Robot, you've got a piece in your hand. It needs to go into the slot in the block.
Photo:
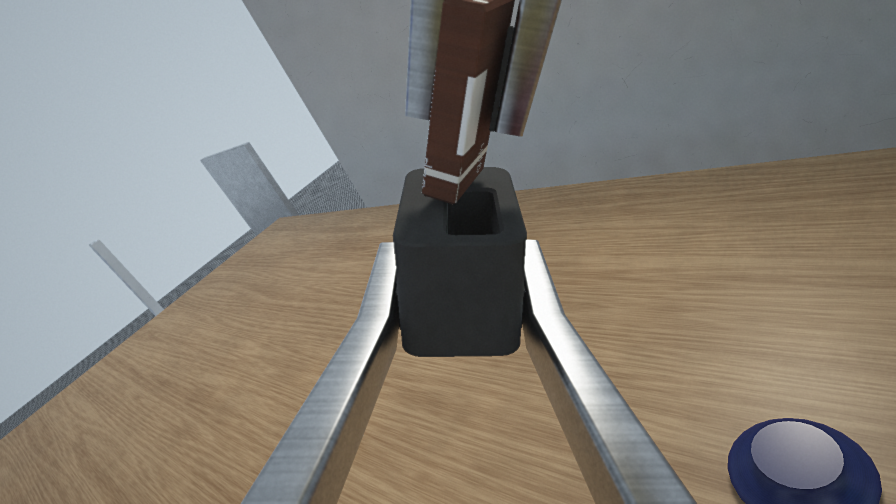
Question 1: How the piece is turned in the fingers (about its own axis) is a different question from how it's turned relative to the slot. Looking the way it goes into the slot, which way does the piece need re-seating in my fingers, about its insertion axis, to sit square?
Counterclockwise

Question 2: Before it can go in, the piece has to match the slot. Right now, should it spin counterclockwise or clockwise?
counterclockwise

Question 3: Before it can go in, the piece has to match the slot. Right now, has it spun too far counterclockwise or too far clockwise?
clockwise

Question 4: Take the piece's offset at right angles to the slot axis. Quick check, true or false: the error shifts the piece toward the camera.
False

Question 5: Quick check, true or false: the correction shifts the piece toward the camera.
True

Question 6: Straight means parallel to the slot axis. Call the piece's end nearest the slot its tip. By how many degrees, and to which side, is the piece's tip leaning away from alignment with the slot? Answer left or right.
9 degrees, left

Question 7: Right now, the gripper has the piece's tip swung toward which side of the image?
Left

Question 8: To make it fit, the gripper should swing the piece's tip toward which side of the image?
Right

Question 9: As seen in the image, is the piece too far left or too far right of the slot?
Too far left

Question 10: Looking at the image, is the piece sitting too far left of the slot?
Yes

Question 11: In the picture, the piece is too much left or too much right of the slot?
Too much left

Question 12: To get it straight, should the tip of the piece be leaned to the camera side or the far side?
Lean it 6° to the camera side.

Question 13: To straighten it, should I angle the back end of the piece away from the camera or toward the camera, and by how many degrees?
Away from the camera, 6 degrees

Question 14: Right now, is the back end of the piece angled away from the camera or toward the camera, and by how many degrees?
Toward the camera, 6 degrees
